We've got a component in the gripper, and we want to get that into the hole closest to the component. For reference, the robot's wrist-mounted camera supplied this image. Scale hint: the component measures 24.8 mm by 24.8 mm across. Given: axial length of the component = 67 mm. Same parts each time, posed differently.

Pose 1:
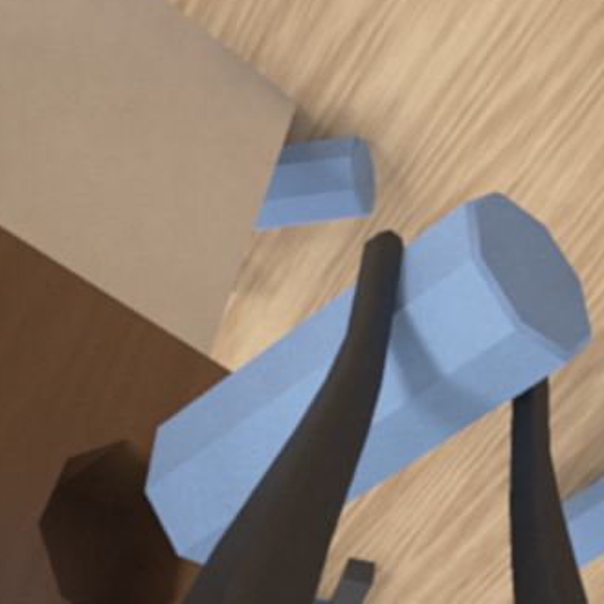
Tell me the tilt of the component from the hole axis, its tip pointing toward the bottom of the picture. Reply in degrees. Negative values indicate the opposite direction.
1.0

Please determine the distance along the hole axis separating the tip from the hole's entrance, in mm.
12.8 mm

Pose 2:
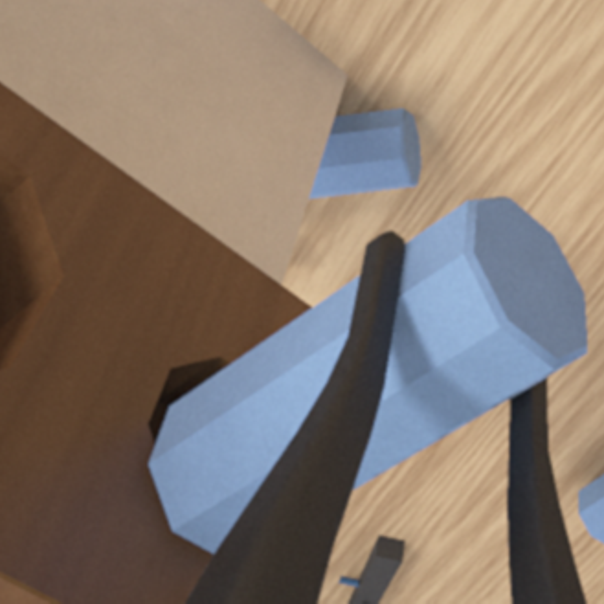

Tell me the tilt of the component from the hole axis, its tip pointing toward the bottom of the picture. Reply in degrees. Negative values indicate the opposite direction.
-0.4

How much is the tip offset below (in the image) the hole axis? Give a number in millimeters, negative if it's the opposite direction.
4.7

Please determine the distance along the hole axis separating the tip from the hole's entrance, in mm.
0.5 mm

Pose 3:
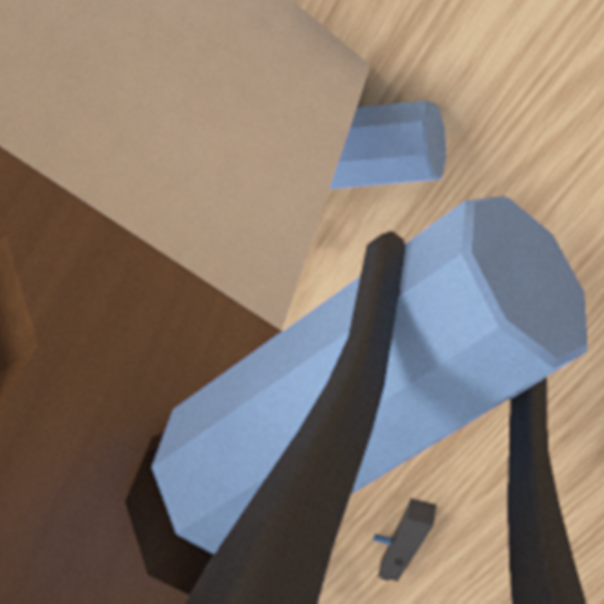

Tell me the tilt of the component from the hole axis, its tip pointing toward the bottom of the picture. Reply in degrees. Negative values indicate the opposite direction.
3.0

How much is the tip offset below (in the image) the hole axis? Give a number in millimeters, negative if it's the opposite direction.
-2.8

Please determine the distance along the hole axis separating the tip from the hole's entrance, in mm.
3.6 mm
